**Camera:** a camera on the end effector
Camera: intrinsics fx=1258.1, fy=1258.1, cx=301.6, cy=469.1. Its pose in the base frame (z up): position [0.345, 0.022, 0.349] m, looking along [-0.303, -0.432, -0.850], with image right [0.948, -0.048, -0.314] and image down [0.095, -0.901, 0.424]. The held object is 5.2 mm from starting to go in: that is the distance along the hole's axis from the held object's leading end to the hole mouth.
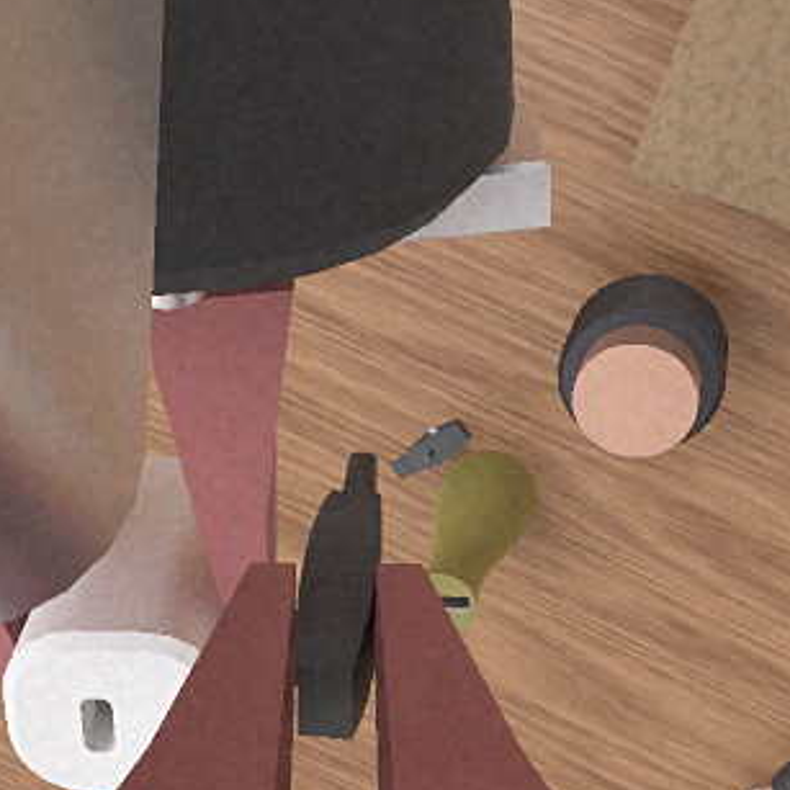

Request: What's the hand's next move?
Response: Tilt the held object's back end 4° to the right and 7° nearer to the camera, pivoting on its tip. Shift the held object 20.1 mm to the left and 36.2 mm further from the camera. Then slide it straight in.
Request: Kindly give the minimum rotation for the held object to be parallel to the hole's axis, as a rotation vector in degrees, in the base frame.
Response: [-5, 5, 2]
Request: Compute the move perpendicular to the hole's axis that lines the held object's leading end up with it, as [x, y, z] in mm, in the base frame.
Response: [-27.2, -30.6, 6.4]
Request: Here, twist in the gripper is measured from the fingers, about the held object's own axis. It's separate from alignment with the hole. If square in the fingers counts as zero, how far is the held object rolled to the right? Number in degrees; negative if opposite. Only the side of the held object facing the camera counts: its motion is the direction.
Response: 0
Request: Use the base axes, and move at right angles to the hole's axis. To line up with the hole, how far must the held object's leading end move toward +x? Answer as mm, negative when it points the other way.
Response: -27.2
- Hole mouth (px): (98, 725)
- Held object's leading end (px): (363, 480)
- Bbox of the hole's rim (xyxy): [80, 698, 115, 752]
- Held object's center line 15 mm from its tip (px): (344, 590)
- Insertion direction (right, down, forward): [0.05, -0.47, 0.88]
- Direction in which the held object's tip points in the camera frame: [0.14, -0.55, 0.82]
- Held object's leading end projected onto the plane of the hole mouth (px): (363, 453)
